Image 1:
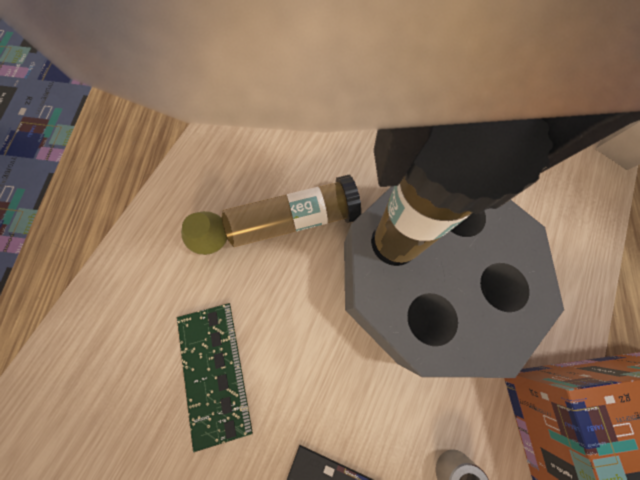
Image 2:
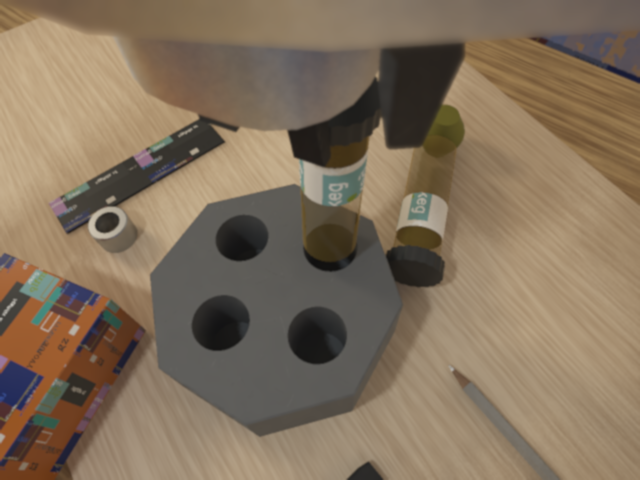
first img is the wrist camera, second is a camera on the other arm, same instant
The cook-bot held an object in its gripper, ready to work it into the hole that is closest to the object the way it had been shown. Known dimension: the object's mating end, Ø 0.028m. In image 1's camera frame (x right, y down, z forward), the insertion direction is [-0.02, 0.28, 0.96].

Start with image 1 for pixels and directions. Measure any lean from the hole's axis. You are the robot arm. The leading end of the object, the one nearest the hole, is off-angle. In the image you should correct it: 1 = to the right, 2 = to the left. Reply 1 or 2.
2
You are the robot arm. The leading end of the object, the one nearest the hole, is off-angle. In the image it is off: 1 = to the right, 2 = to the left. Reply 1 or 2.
1
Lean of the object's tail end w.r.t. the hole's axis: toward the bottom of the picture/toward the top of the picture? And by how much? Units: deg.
0°
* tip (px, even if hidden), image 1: [399, 239]
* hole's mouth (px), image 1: [394, 242]
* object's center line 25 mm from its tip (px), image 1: [409, 225]
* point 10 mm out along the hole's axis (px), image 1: [399, 237]
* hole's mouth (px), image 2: [330, 247]
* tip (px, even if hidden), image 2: [329, 239]
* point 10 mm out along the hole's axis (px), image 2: [330, 238]
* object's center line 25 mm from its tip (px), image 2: [330, 210]
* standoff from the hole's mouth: 8.3 mm
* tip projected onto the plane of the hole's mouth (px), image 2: [329, 247]
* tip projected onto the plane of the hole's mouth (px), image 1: [395, 242]
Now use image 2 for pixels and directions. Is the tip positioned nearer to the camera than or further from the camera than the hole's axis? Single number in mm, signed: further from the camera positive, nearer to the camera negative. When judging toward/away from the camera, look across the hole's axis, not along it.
0.0
